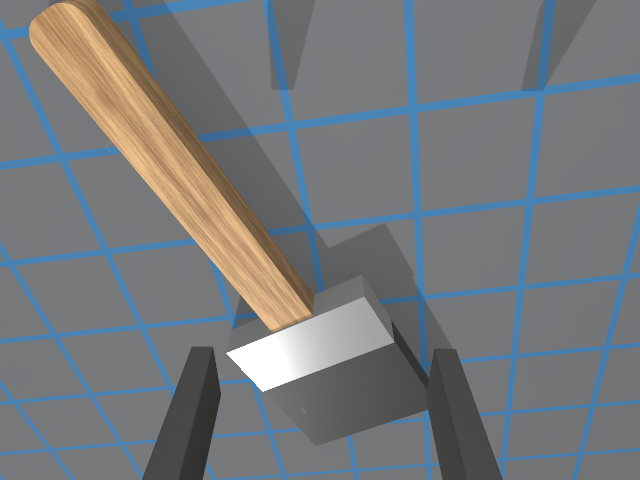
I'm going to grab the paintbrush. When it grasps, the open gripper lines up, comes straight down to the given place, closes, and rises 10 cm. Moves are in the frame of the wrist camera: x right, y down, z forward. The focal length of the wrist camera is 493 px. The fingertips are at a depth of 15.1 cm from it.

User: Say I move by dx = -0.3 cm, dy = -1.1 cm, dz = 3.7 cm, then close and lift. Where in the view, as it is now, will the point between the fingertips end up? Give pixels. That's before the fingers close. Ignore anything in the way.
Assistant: (314, 317)

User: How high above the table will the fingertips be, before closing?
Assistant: 0.9 cm

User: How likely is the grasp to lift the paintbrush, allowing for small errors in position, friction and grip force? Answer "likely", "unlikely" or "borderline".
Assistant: borderline
